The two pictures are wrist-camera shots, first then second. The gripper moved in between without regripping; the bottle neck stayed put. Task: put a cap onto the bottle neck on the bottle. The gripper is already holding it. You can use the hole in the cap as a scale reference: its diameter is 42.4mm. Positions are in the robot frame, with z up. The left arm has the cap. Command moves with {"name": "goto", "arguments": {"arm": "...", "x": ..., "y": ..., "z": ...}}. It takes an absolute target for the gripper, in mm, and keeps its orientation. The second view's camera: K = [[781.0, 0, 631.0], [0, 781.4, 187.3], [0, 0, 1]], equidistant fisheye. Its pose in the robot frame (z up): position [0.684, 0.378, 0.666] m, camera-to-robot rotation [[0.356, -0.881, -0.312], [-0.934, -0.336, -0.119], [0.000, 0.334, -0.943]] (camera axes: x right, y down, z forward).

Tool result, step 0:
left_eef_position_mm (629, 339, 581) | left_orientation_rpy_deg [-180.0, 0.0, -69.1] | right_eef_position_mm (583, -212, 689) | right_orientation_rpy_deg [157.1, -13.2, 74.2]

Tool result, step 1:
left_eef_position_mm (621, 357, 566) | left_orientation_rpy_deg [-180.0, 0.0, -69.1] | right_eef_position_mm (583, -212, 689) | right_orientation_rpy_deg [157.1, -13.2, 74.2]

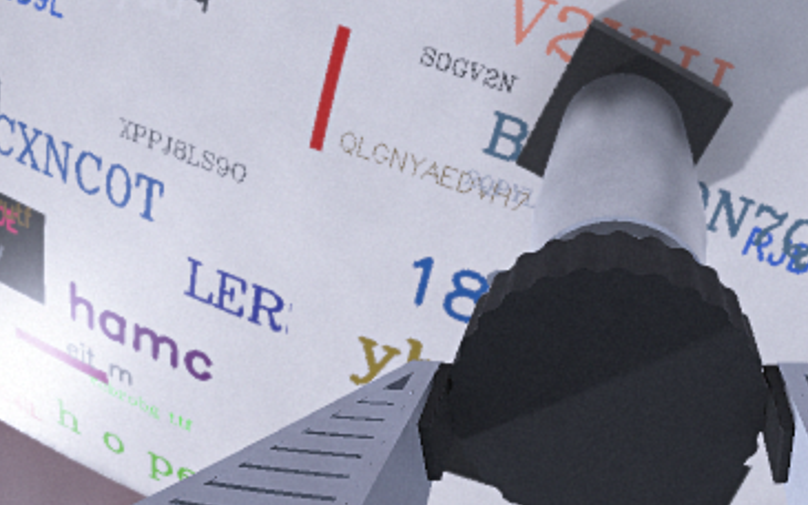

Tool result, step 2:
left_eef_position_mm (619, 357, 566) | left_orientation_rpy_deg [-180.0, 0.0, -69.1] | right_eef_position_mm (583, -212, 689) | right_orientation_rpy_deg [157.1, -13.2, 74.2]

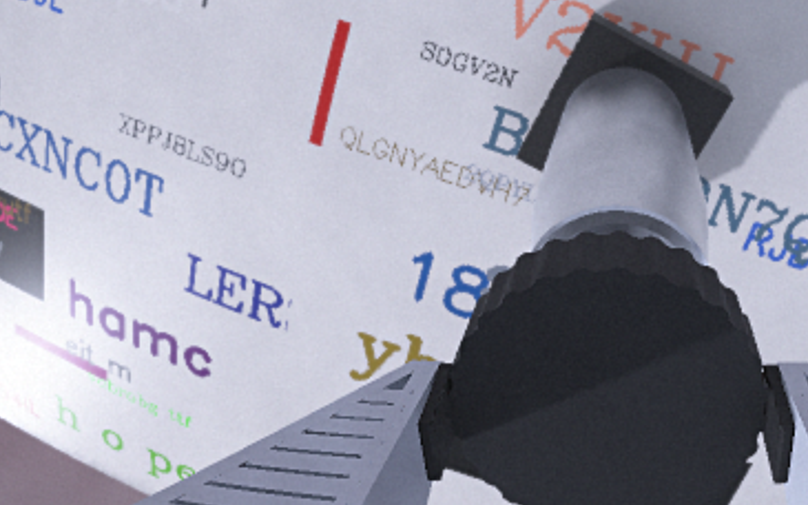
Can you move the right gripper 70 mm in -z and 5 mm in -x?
{"name": "goto", "arguments": {"arm": "right", "x": 578, "y": -212, "z": 619}}
